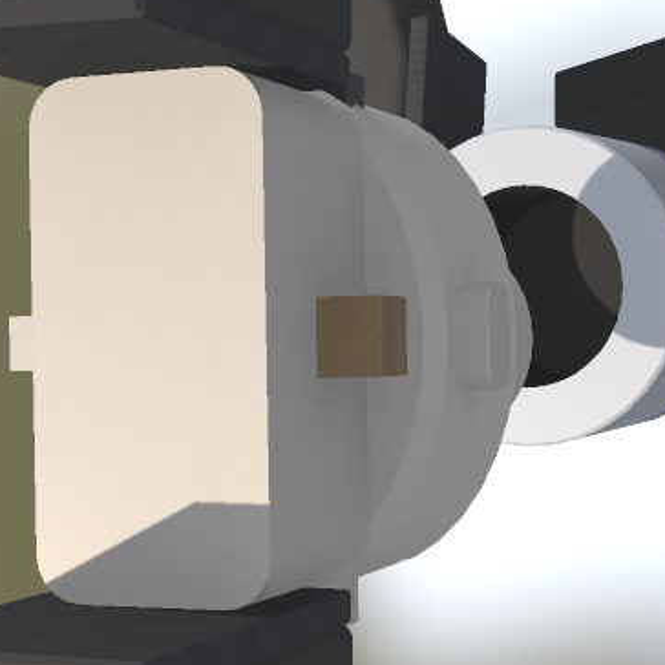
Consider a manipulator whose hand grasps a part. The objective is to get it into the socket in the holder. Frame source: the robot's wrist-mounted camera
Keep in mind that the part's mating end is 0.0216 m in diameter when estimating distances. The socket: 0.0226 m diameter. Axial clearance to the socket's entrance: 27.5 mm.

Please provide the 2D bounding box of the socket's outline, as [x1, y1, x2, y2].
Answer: [431, 185, 621, 386]
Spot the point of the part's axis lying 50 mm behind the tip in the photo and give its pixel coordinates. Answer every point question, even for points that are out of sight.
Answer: (213, 339)
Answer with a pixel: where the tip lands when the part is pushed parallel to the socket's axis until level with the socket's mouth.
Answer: (525, 330)
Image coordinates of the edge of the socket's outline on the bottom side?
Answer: (529, 387)
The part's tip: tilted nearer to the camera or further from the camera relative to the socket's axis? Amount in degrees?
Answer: further, 5°
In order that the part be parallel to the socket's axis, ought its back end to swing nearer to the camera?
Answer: no
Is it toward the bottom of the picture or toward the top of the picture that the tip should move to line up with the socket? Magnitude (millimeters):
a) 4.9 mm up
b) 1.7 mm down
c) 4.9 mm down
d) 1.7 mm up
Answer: a
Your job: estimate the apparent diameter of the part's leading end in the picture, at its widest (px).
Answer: 209 px
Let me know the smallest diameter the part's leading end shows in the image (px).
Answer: 198 px
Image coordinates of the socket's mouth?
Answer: (524, 286)
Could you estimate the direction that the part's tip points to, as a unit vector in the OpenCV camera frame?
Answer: [0.37, -0.01, 0.93]
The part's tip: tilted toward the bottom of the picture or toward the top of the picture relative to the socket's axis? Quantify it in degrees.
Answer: down, 2°
